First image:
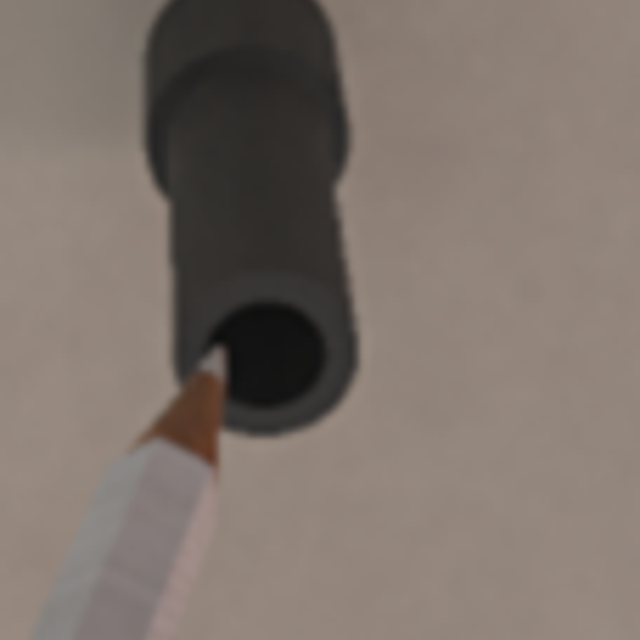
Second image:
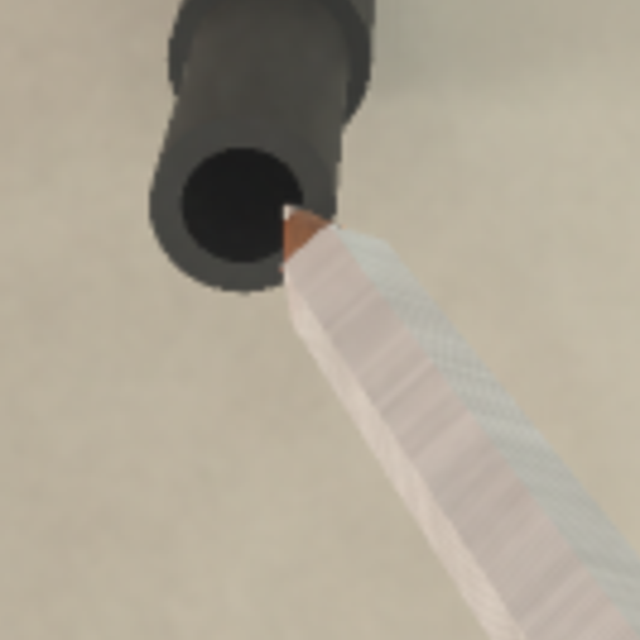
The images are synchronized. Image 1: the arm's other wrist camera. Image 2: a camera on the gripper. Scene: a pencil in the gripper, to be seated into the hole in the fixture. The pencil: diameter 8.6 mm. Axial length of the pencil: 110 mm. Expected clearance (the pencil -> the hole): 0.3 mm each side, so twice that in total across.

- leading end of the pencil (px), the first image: [220, 353]
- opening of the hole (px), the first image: [265, 355]
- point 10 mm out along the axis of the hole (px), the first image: [270, 417]
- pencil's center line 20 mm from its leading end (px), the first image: [163, 489]
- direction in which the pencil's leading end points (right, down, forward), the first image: [0.30, -0.52, 0.80]
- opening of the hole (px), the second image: [242, 205]
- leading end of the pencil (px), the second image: [288, 210]
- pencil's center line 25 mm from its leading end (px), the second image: [352, 300]
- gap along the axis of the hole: 1 mm
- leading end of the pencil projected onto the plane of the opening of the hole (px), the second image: [288, 208]
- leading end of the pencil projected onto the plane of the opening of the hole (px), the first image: [219, 349]
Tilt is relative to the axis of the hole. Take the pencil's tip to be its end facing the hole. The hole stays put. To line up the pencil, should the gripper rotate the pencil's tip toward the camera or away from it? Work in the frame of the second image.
Rotate the tip 5° toward the camera.
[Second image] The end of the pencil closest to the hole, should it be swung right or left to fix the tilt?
It should be swung right.
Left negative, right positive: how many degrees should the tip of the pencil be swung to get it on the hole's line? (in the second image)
12°
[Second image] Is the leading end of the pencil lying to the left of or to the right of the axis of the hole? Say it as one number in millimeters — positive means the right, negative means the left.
3
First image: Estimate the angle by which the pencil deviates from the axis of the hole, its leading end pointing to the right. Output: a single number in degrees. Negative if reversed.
13
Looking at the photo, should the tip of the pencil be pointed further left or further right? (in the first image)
It should be pointed further left.
